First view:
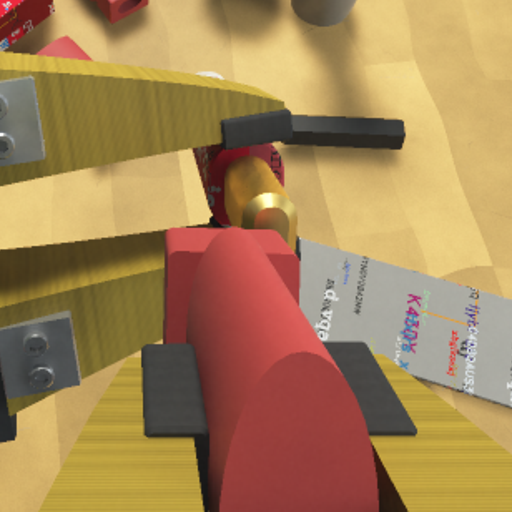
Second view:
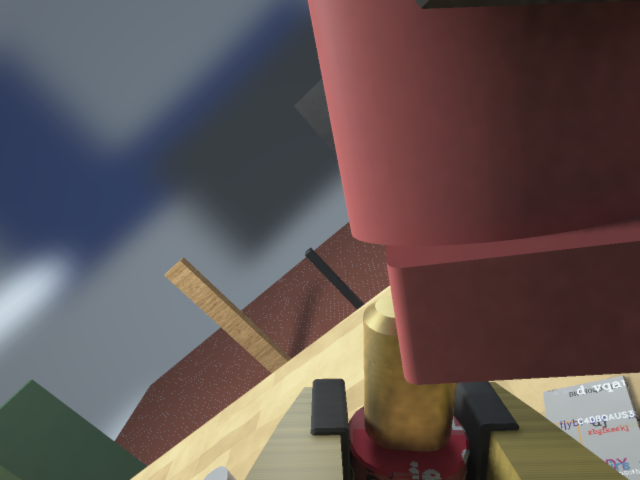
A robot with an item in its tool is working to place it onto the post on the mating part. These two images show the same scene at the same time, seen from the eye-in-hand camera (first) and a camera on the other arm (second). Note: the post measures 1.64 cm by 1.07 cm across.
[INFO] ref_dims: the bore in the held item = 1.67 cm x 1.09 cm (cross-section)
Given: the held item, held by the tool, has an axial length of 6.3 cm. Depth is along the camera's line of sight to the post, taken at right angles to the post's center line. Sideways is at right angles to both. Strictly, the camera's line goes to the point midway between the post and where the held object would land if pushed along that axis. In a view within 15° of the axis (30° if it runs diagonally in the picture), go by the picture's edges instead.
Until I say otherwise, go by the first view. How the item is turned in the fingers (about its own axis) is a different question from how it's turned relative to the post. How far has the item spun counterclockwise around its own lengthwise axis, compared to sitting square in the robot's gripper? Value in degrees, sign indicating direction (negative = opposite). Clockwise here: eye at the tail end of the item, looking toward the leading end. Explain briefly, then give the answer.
Across its leading end, its midline runs from (163, 297) to (278, 300)
Square in the fingers, that would run from (163, 299) to (278, 298)
So it's rolled about 2° clockwise
So: -2
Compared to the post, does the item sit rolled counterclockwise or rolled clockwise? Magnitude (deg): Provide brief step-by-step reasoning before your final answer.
Across its leading end, its midline runs from (163, 297) to (278, 300)
Matched to the post, that would run from (163, 298) to (278, 299)
So it's rolled about 1° clockwise
So: 1° clockwise
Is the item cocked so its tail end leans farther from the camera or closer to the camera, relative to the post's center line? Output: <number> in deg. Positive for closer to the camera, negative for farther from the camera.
8
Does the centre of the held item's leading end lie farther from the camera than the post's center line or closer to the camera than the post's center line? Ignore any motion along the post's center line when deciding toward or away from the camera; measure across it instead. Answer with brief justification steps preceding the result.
The first view: leading end at (220, 298), post at (270, 237)
The second view: leading end at (501, 322), post at (412, 306)
Let g be the gap along the axis, d the offset away from the first view's camera, and s the offset to the right in the first view
s ≈ -12.8 mm
In the first view it looks 6.6 mm out along the axis: 0.43 g + 0.9 d + 0.1 s = 6.6
In the second view it looks -1.1 mm out along the axis: 0.83 g + 0.25 d + 0.49 s = -1.1
Solving: g = 4.2 mm, d = 6.7 mm
So: Farther
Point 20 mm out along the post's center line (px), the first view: (295, 287)
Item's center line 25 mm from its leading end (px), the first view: (239, 357)
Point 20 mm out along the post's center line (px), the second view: (418, 190)
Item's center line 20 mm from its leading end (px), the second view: (497, 181)
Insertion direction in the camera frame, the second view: [0.05, 0.91, 0.41]
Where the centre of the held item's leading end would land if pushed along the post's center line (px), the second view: (497, 347)
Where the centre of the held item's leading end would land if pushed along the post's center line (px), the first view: (218, 288)
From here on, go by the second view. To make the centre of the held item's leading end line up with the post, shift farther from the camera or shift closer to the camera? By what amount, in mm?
7.0 mm farther
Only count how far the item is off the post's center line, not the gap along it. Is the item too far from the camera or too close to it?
Too close to the camera, by 7.0 mm.
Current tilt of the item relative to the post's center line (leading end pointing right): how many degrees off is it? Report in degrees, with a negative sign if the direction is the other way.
8
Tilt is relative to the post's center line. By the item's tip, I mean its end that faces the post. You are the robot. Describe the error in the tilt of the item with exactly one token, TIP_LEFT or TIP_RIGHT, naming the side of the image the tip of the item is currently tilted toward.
TIP_RIGHT
